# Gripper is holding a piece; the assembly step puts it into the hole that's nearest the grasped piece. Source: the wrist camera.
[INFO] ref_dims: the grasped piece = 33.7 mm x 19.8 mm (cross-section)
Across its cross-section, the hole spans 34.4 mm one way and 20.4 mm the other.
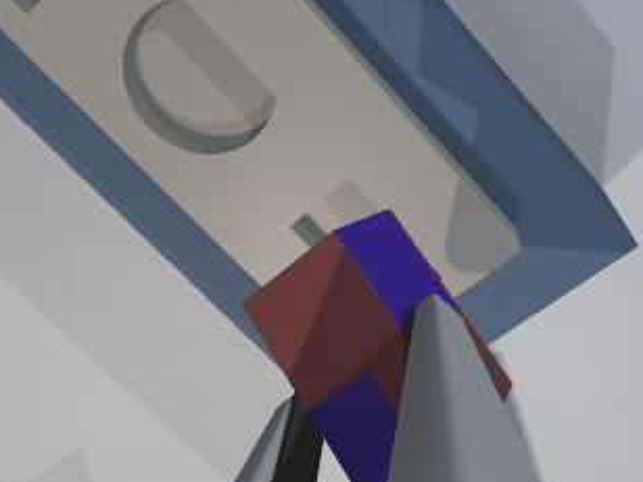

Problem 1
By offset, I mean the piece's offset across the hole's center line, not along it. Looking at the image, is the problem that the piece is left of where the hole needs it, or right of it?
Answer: It's right of it.
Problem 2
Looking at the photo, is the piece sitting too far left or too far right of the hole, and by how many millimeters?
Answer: Too far right, 11 mm
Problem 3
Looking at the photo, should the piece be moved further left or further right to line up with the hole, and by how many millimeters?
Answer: Further left, 11 mm
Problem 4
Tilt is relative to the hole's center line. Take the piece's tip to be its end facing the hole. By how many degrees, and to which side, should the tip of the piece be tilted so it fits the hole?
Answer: 19° to the left
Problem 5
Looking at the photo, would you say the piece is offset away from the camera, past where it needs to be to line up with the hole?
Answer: No
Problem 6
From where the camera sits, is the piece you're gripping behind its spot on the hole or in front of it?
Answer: In front
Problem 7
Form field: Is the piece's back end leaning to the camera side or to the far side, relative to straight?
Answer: The back end leans 10° to the camera side.
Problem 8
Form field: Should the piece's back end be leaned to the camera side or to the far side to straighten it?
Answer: The back end should be leaned 10° to the far side.
